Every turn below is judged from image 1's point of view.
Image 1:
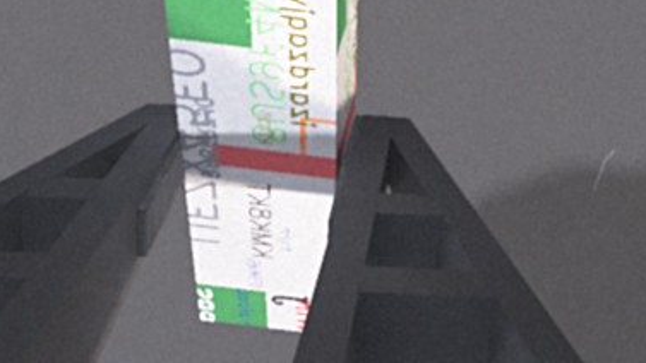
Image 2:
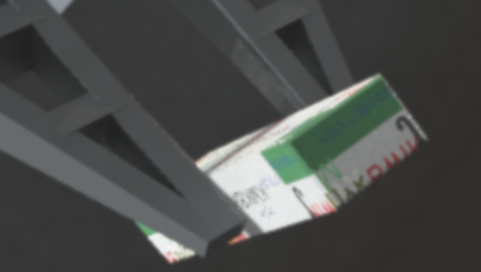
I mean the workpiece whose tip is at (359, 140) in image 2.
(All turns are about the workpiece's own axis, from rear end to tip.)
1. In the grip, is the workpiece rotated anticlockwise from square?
no
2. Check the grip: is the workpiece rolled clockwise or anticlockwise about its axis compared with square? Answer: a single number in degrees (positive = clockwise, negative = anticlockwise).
5
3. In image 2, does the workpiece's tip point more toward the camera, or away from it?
toward
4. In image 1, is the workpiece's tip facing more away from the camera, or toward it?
away
